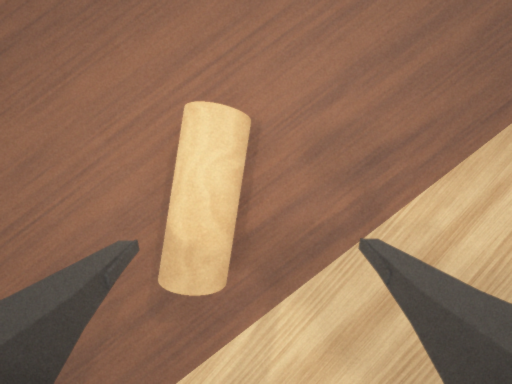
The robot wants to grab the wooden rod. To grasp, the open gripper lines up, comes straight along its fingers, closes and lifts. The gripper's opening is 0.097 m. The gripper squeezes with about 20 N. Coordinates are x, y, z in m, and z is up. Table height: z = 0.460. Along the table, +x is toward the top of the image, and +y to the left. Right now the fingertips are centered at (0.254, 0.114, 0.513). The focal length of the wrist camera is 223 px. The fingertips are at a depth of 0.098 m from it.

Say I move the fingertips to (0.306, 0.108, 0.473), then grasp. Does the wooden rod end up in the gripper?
Yes
